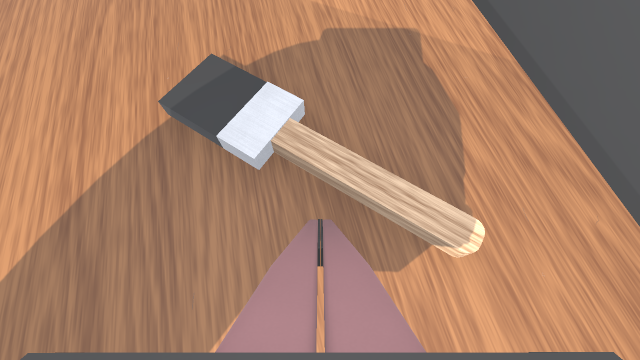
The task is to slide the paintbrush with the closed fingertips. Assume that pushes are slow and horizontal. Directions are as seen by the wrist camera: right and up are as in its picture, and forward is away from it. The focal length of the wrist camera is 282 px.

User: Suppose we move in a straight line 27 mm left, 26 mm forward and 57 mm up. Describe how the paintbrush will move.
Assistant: It slides along with almost no turn.
